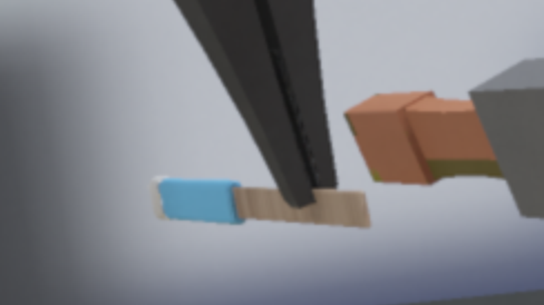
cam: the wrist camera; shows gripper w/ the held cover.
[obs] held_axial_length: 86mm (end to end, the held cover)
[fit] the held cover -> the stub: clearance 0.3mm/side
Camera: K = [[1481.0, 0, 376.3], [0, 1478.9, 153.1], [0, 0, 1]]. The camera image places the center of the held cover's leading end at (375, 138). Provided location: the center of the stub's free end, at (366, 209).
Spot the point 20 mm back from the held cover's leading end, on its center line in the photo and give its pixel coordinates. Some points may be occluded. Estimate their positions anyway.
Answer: (437, 138)

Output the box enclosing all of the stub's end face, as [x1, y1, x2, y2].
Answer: [359, 190, 372, 228]

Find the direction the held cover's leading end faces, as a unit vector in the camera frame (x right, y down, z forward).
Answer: [-0.46, -0.01, 0.89]

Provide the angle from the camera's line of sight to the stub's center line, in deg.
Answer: 30

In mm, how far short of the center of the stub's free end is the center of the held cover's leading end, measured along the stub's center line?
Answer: 19.2 mm

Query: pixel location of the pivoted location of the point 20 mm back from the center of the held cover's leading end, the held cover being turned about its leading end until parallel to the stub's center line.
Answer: (443, 136)

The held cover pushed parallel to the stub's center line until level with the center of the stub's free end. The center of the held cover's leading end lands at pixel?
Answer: (319, 139)

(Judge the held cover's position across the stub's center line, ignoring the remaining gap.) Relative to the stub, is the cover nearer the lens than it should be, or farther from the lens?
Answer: Nearer

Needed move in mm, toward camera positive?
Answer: -9.4 mm

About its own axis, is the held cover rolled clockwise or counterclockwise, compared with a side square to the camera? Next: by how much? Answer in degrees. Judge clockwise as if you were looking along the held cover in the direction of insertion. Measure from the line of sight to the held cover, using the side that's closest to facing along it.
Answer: 27° counterclockwise

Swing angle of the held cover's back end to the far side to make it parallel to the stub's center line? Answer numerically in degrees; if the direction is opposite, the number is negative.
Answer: 2

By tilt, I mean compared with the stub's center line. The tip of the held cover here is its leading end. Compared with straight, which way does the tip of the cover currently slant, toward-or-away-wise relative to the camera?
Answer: Away from the camera

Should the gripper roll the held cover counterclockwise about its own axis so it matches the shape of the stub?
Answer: no
